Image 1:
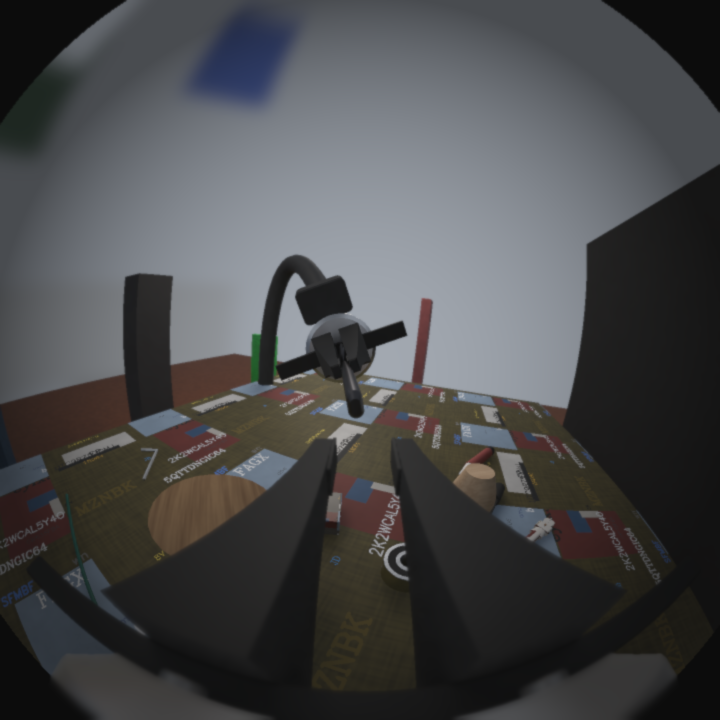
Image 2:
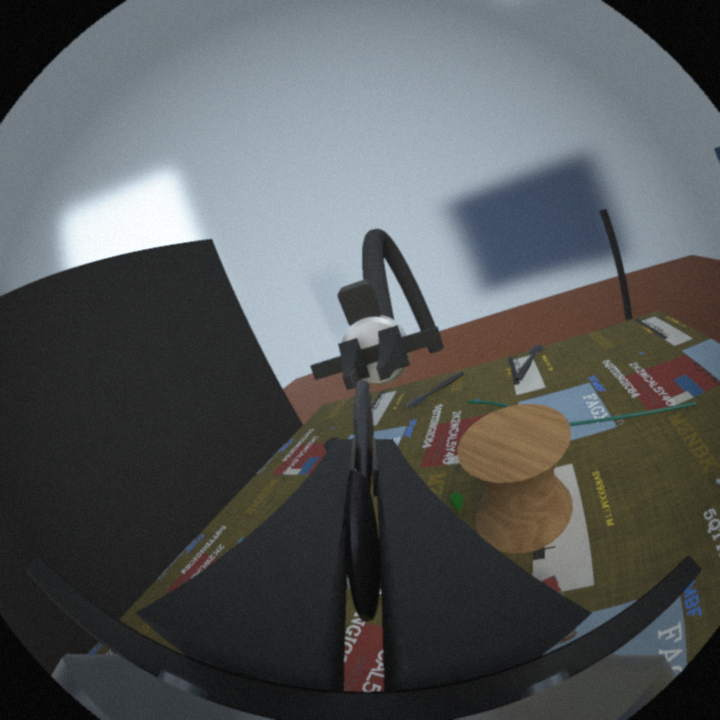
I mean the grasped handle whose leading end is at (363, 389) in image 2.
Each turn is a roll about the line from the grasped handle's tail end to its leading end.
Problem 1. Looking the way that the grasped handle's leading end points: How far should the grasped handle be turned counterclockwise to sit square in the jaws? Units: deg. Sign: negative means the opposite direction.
-11

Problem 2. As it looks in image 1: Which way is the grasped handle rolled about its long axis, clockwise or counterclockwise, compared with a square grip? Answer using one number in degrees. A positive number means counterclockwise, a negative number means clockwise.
-11
